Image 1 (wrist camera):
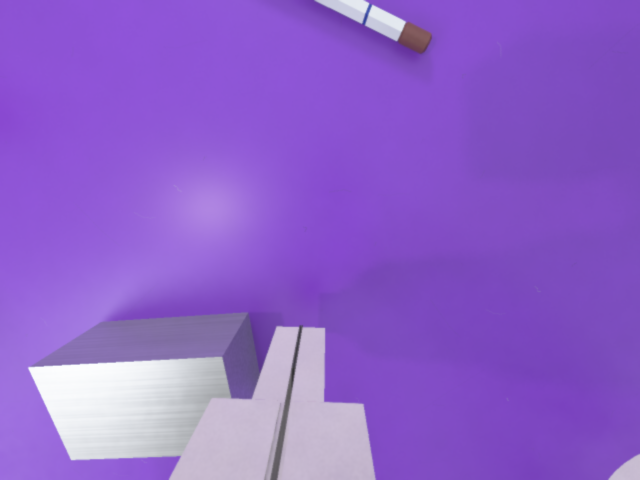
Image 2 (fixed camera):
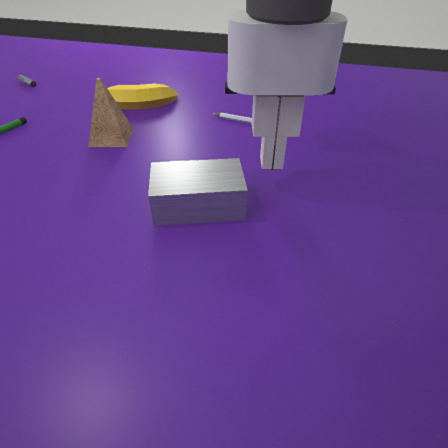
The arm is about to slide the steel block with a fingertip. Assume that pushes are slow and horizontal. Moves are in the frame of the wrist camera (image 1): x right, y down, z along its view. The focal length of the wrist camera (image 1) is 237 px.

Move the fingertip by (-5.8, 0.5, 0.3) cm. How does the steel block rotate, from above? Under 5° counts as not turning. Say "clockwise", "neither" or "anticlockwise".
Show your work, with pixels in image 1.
The push goes from (301, 347) to (177, 354).
In image 1, it goes mostly left.
The center of mass is at (165, 381). Projected to the push's height, it's at (151, 399).
The push's line passes above the center of mass.
Pushing left, above the center of mass, turns it counterclockwise.
Answer: anticlockwise

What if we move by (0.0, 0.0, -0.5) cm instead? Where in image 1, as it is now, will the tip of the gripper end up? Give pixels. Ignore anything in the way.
(300, 353)

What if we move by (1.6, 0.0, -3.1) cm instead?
(343, 392)
